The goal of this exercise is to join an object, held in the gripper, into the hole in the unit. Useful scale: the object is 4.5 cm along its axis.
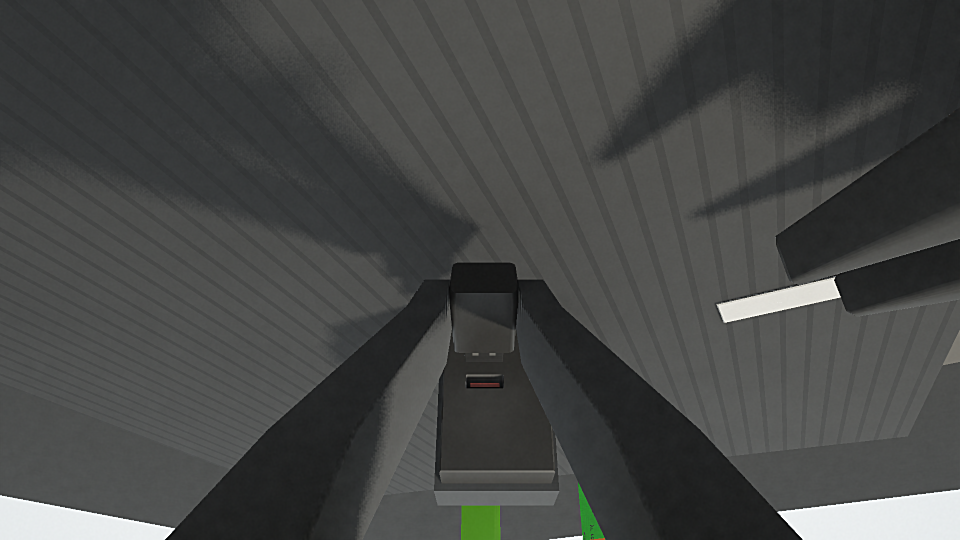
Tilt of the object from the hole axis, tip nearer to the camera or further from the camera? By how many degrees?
0°

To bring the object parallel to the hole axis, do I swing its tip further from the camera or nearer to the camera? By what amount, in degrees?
0°

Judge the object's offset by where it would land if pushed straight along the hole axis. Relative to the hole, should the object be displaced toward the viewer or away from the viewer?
Toward the viewer

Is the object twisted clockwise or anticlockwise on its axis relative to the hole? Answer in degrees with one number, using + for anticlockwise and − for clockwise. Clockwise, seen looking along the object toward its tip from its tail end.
0
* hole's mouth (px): (484, 381)
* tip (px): (483, 355)
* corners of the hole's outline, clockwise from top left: (465, 374), (503, 374), (503, 388), (465, 388)
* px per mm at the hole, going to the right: 3.0
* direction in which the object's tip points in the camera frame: [0.00, 0.56, 0.83]
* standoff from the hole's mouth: 11.3 mm
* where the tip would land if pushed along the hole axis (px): (483, 370)
